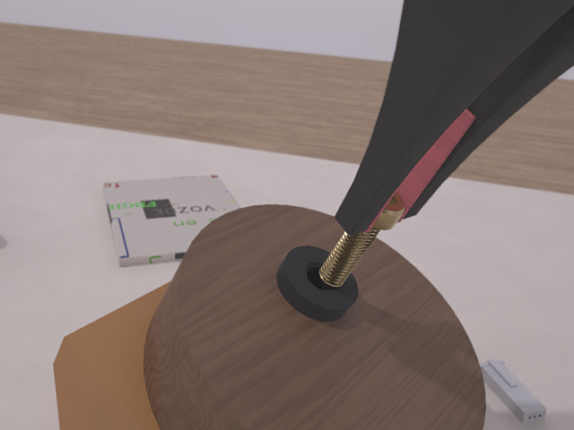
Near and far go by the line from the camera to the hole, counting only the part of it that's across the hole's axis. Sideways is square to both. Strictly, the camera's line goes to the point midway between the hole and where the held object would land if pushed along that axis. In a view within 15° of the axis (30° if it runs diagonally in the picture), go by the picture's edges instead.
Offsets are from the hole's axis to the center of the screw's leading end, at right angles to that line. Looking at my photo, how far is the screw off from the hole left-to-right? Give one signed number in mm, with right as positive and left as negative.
+2.2 mm
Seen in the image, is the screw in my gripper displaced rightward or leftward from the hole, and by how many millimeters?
Rightward, 2.2 mm
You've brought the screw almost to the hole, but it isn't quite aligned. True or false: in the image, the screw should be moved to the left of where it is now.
True
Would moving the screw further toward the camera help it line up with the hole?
Yes
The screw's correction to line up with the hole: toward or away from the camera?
Toward
